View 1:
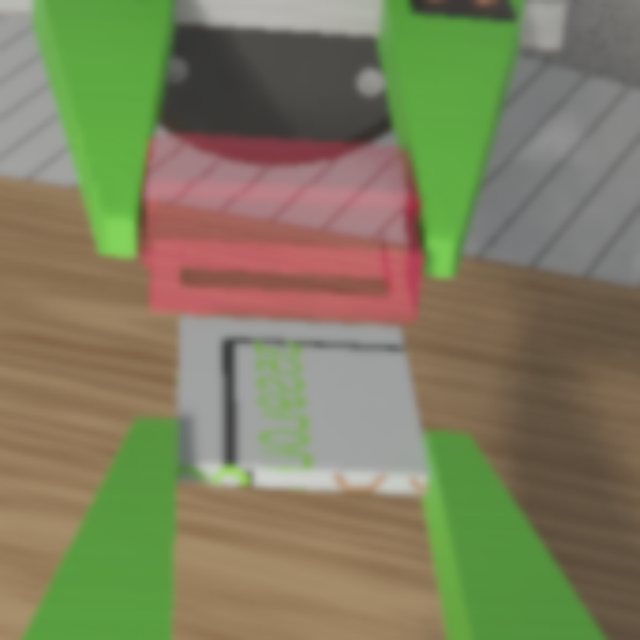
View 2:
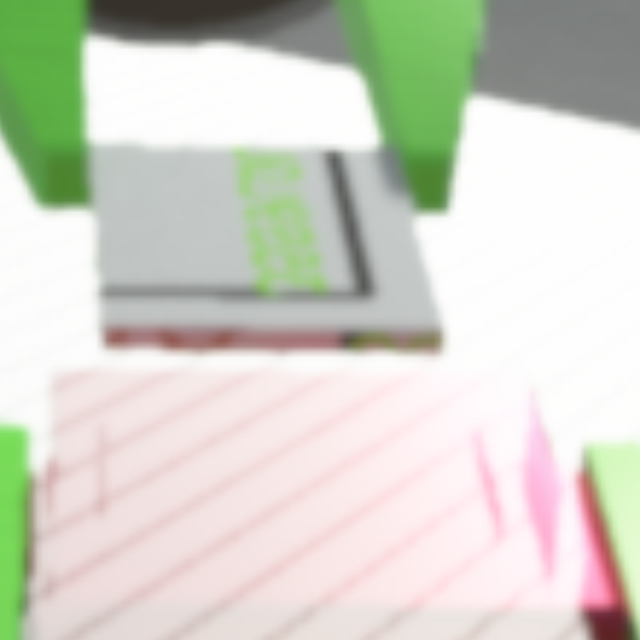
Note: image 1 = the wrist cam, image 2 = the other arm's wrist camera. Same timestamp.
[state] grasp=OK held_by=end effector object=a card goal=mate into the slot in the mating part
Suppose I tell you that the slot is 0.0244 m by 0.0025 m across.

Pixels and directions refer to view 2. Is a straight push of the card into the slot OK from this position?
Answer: Yes. It's lined up and straight, so guide it straight in.
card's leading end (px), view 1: (289,329)
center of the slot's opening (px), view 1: (285,282)
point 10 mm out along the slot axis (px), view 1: (289,320)
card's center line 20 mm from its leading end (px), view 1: (297,418)
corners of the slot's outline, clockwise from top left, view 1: (180,267), (391,278), (389,297), (179,286)
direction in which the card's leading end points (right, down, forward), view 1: [0.02, -0.49, 0.87]
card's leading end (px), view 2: (274,342)
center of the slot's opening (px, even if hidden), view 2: (288,430)
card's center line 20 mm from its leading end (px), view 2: (253,218)
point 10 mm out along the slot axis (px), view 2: (276,359)
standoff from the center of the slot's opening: 12.4 mm
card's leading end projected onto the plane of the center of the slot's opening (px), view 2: (288,430)
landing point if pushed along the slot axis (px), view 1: (285,282)
